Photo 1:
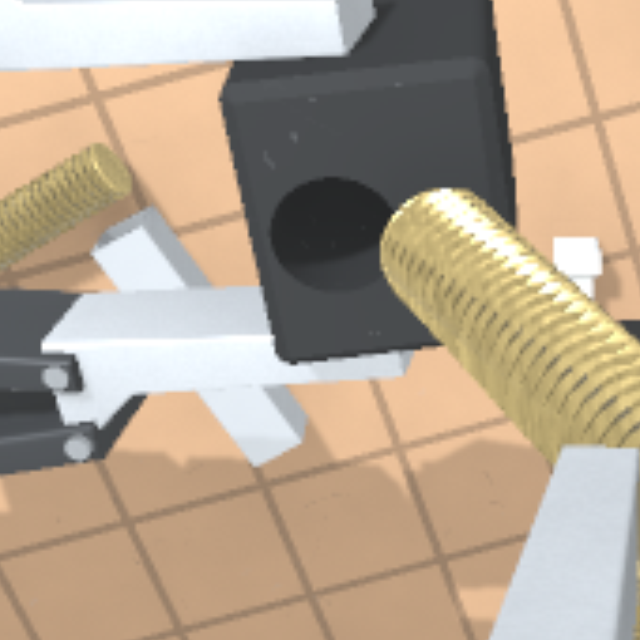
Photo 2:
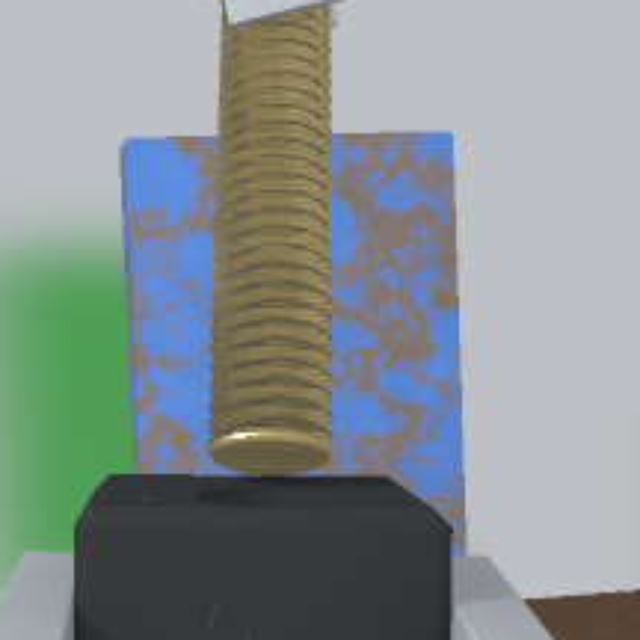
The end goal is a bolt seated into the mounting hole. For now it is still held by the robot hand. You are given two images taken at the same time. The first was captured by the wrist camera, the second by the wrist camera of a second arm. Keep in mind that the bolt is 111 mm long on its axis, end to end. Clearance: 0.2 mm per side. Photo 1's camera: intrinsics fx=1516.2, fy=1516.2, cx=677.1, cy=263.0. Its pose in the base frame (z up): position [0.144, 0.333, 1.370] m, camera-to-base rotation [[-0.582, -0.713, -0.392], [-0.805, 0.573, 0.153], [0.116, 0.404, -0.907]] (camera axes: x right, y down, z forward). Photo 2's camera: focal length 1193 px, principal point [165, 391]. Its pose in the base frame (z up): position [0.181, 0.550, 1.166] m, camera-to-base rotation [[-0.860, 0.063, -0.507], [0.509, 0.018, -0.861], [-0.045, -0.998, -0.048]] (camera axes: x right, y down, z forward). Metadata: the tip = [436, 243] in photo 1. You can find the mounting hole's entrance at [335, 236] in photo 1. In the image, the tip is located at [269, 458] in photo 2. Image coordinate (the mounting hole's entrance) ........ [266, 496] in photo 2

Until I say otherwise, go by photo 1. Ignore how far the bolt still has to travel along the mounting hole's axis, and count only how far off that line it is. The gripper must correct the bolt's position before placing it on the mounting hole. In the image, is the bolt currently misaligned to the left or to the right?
To the right
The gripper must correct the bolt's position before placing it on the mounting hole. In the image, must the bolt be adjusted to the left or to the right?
To the left
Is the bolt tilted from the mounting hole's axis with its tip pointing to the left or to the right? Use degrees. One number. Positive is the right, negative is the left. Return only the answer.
-23
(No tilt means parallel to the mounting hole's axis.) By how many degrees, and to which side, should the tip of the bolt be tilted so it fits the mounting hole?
23° to the right
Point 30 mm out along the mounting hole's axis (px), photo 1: [318, 327]
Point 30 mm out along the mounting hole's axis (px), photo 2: [268, 284]
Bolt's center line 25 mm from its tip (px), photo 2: [271, 311]
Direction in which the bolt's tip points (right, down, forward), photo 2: [-0.04, 0.93, -0.35]
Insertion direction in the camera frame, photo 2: [-0.01, 1.00, 0.05]
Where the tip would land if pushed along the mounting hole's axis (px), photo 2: [269, 482]
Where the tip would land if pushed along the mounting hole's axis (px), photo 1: [437, 233]
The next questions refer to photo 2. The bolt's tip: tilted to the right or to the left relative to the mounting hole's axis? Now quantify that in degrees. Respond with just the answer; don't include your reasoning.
0 deg
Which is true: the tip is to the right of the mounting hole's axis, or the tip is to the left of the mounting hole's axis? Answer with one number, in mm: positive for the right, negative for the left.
0.4
